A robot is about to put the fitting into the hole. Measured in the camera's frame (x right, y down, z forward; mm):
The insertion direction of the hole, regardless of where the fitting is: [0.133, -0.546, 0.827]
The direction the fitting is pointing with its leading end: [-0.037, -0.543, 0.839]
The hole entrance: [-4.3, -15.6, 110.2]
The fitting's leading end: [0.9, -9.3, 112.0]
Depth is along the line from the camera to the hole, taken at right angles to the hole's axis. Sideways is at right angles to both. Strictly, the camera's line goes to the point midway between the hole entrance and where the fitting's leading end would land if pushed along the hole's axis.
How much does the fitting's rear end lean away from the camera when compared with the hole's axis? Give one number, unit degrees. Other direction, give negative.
-3
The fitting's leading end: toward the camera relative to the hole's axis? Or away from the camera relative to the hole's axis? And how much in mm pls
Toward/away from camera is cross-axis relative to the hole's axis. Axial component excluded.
4 mm away
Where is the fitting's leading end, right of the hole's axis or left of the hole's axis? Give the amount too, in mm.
7 mm right
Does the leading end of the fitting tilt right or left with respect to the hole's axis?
Left
